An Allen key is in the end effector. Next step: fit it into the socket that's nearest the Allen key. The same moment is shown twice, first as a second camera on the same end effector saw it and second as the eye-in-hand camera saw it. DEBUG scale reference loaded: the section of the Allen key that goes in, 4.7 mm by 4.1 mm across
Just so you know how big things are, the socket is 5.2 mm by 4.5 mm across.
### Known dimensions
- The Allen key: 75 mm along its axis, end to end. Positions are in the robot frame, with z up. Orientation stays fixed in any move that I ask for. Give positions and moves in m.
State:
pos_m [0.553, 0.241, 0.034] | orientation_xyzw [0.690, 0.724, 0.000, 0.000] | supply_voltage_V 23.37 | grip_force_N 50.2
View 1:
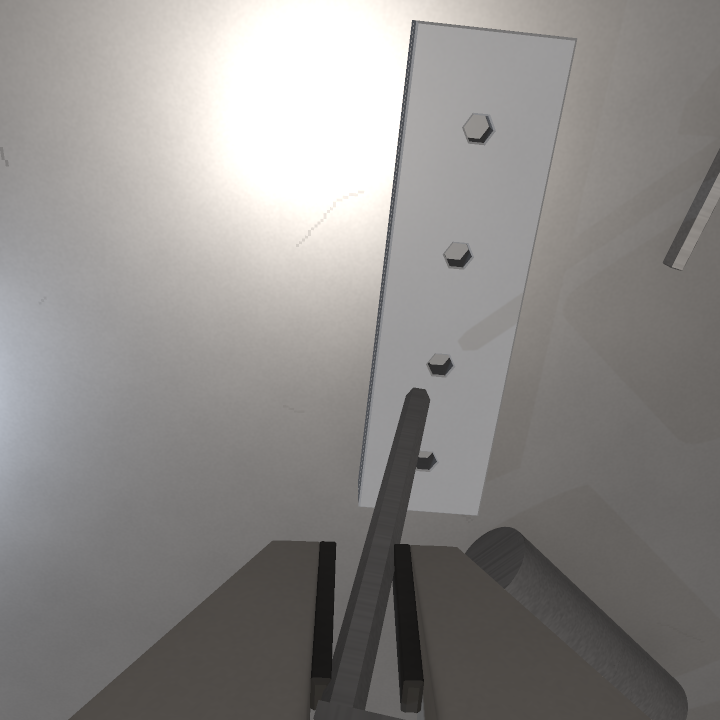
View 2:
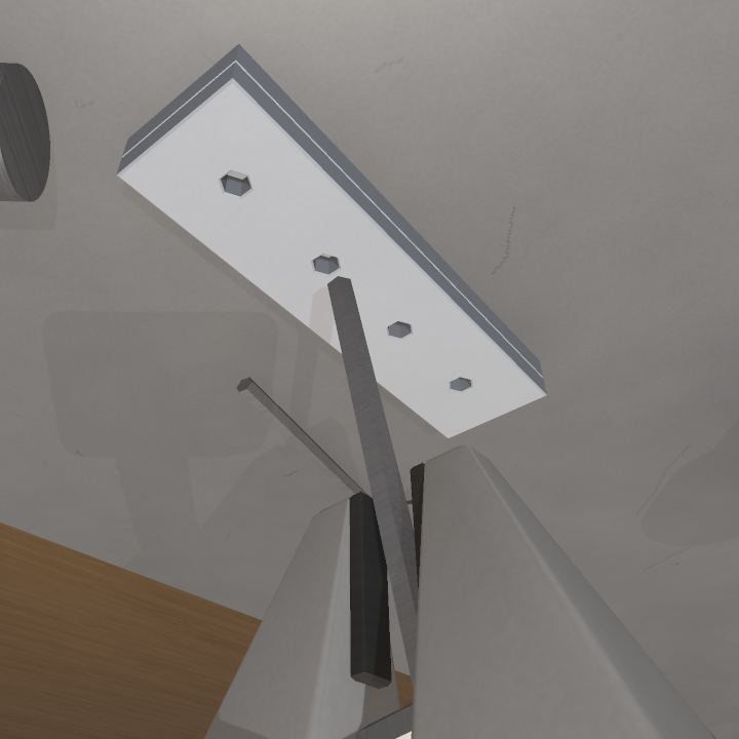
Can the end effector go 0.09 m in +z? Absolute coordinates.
[0.553, 0.241, 0.124]
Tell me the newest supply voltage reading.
23.37 V
